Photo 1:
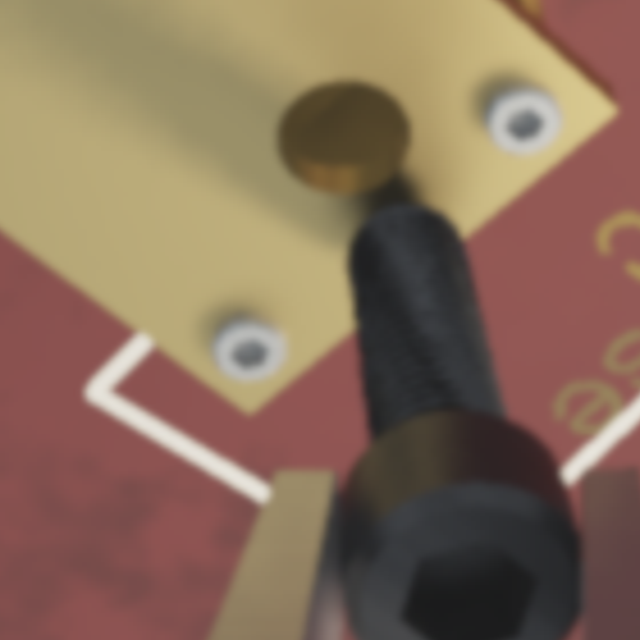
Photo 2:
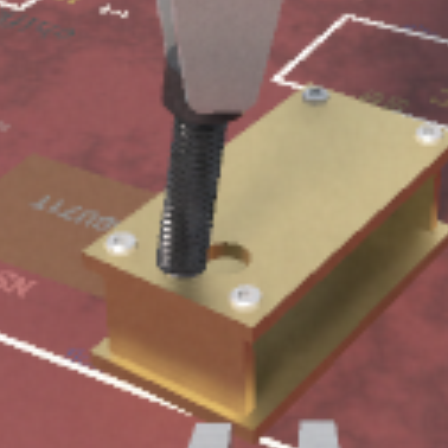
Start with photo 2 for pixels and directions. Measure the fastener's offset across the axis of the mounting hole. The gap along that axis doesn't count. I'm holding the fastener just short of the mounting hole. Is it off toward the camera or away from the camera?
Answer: It's off toward the camera.

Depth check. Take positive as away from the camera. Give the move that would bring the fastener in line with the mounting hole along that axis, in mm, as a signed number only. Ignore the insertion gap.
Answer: +6.0

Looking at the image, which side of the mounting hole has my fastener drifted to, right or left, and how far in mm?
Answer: Left, 8.4 mm

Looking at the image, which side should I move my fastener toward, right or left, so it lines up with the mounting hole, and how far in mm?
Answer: Right, 8.4 mm

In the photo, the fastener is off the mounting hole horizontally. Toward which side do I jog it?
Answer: The right side

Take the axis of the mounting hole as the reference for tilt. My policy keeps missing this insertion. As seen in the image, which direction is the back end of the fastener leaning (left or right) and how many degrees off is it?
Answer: Right, 8 degrees

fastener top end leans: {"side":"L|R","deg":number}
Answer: {"side":"R","deg":8}
